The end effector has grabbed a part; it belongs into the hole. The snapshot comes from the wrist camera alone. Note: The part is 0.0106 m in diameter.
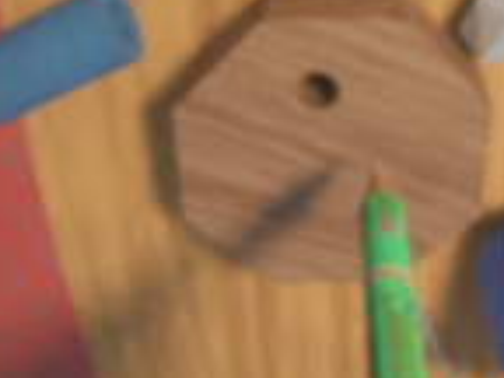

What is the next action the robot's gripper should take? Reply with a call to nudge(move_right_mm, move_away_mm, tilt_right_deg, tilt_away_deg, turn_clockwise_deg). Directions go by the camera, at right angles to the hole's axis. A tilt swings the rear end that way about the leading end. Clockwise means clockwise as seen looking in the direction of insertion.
nudge(-15.6, -12.8, 0, 0, 0)

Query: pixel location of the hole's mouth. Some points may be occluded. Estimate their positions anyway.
(316, 93)

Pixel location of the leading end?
(376, 165)

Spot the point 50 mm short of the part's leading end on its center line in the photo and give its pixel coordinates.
(387, 288)

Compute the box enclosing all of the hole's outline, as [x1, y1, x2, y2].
[294, 74, 337, 112]

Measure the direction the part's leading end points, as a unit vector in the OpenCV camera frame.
[-0.08, -0.69, 0.72]

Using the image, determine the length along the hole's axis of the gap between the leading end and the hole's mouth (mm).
18 mm

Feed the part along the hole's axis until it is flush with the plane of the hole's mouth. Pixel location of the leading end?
(374, 132)
